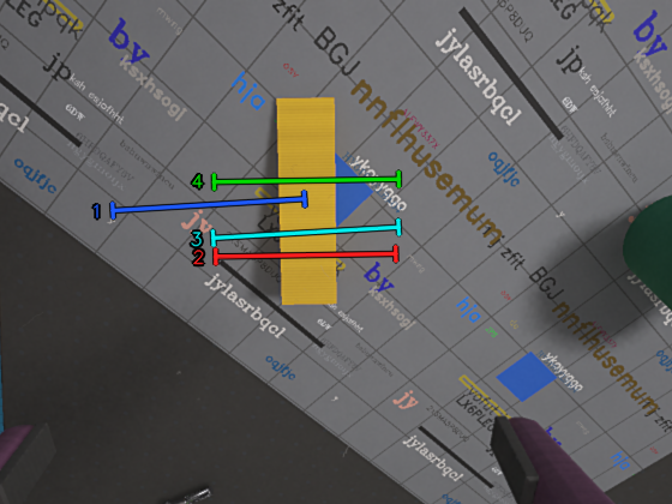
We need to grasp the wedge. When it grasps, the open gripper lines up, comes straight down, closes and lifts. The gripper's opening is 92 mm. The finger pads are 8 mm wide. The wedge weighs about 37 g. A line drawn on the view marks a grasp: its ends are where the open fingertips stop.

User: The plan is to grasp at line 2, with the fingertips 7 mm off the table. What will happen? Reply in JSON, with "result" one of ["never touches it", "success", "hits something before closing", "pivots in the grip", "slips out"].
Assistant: {"result": "success"}
